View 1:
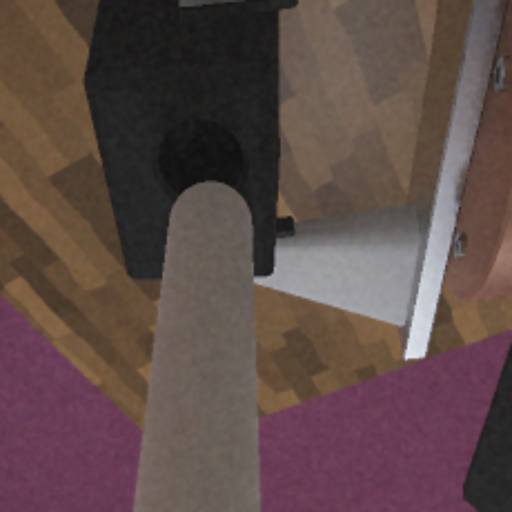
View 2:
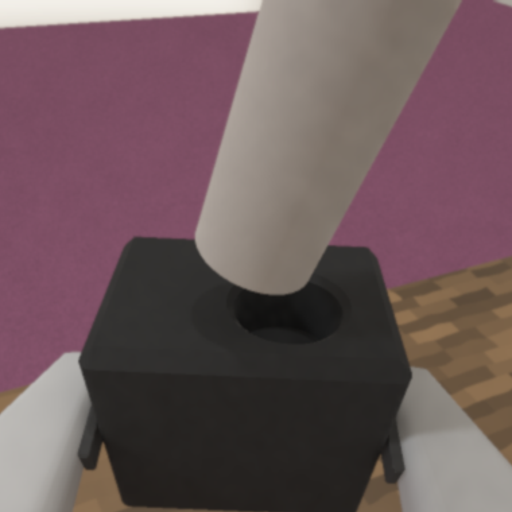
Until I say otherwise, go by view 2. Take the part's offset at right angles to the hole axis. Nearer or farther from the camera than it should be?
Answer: nearer
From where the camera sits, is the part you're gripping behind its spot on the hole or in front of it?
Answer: In front
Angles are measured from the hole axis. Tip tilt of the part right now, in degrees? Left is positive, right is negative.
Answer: +17°
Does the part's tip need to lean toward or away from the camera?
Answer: It needs to lean toward the camera.
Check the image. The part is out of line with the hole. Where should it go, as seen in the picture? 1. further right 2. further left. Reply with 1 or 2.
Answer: 1
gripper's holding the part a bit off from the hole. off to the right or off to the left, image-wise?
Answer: to the left
